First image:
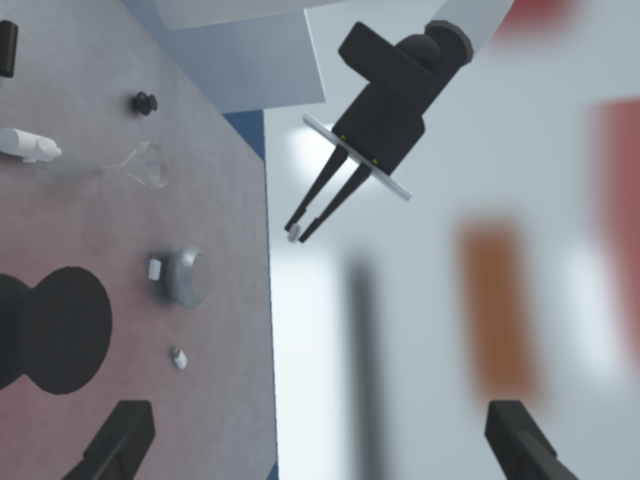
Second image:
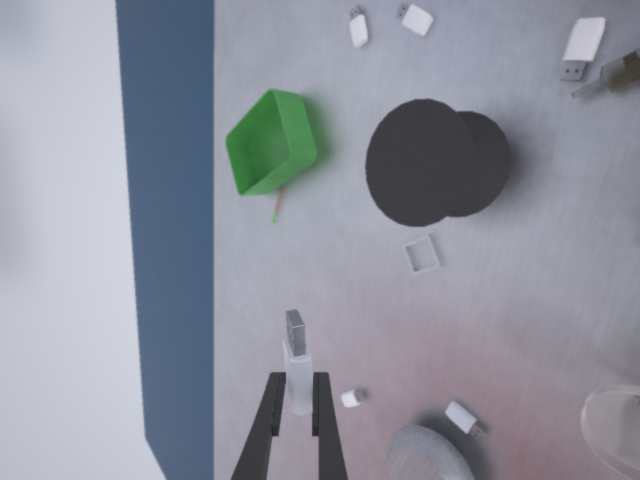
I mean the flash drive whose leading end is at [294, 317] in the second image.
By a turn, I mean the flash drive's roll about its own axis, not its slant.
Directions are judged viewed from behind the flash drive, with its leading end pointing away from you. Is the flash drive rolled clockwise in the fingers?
yes
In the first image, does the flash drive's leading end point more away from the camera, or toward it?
toward
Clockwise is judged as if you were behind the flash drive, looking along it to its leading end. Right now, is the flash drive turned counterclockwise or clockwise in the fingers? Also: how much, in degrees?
clockwise, 16°
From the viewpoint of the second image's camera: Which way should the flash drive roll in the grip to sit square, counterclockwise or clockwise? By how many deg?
clockwise, 16°
